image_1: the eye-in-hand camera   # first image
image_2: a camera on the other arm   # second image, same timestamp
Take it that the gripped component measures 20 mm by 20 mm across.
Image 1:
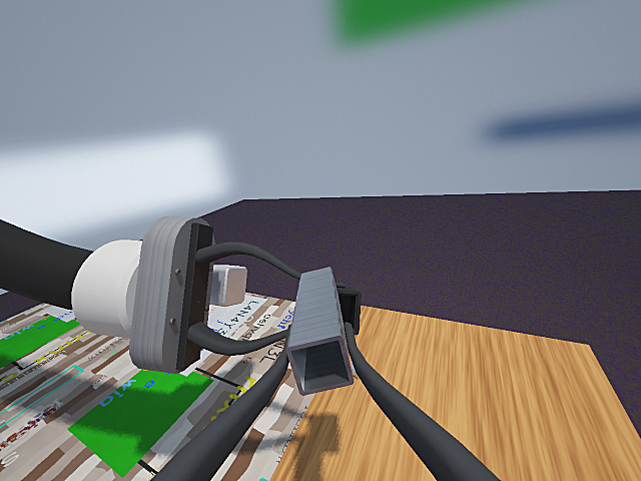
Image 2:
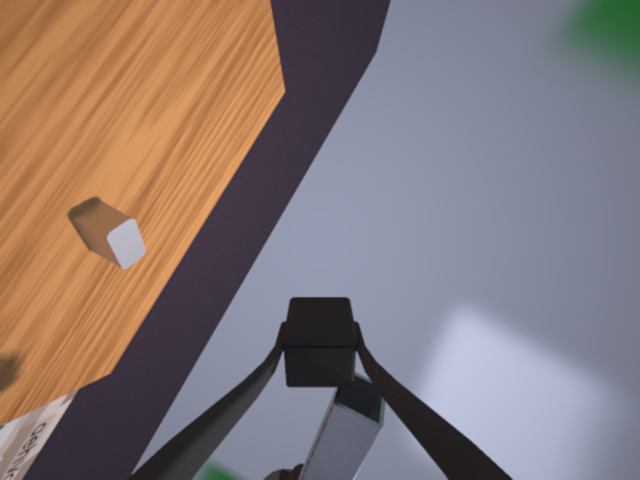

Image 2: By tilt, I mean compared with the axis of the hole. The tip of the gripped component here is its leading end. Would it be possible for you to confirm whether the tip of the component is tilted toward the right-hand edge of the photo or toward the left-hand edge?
It is tilted toward the right-hand edge.
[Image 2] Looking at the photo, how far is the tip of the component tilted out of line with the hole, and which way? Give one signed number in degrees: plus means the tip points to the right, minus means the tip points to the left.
15°
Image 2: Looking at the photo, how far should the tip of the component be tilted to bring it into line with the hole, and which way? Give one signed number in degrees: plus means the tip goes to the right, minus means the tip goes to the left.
-15°
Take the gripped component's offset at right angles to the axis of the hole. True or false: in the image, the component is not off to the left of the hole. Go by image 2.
True
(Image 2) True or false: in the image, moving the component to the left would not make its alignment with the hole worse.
True
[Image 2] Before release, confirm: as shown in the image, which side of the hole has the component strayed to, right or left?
Right
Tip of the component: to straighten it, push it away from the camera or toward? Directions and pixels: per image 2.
Toward
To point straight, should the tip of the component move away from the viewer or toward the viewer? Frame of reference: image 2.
toward
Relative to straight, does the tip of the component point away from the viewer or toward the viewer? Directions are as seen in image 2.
away
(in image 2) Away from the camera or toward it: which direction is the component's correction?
Away from the camera.
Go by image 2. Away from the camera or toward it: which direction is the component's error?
Toward the camera.
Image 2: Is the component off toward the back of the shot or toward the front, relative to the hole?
Toward the front
